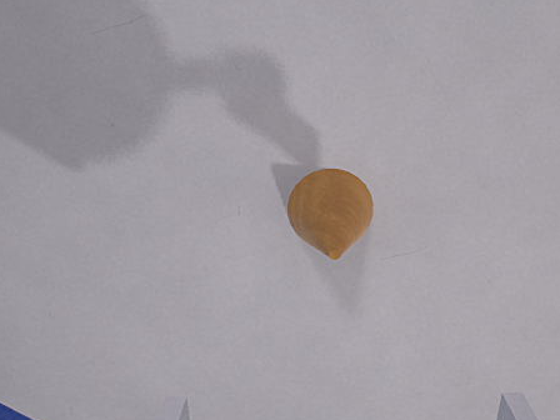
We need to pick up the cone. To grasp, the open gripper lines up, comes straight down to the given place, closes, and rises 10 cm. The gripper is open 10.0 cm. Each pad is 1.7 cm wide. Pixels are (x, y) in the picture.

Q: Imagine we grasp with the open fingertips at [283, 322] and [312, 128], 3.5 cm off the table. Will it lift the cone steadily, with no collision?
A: No.
